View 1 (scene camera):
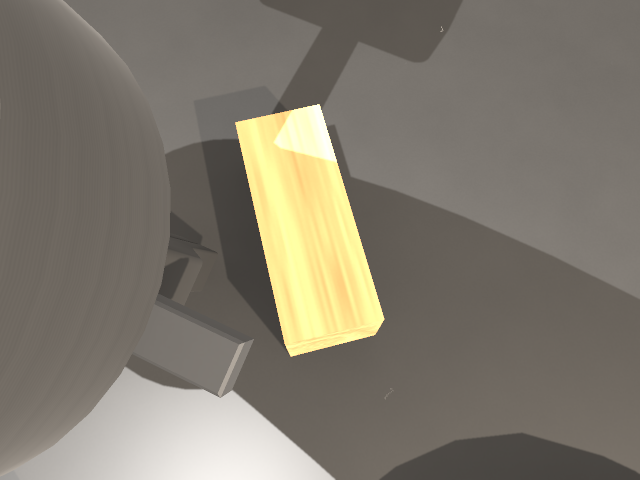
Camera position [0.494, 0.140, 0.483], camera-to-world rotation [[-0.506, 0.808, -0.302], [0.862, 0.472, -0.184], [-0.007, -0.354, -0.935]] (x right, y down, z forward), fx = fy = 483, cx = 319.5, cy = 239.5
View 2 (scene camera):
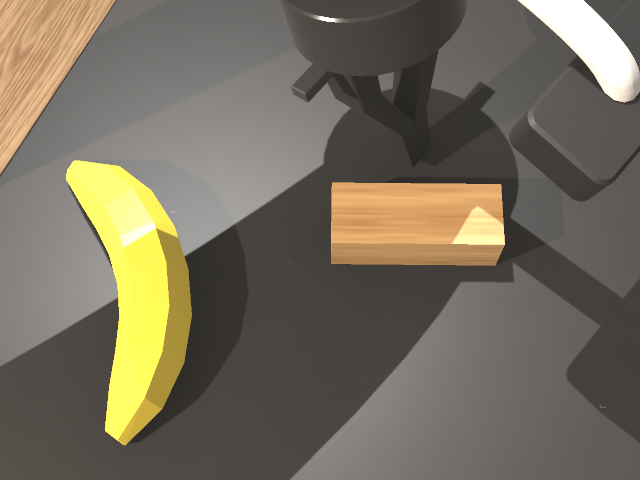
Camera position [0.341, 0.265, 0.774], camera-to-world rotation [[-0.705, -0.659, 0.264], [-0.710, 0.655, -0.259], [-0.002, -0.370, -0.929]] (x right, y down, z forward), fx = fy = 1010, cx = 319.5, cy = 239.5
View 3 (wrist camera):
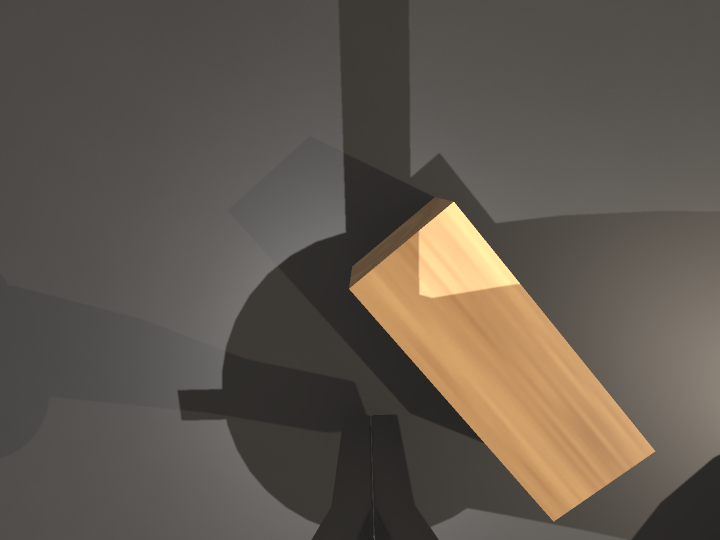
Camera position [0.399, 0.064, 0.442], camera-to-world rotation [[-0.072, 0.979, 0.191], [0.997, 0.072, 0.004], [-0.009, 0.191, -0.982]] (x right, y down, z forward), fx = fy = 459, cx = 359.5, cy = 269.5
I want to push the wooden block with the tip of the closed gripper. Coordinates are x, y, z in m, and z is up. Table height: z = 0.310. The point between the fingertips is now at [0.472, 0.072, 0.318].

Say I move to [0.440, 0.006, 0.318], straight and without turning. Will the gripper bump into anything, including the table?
No.
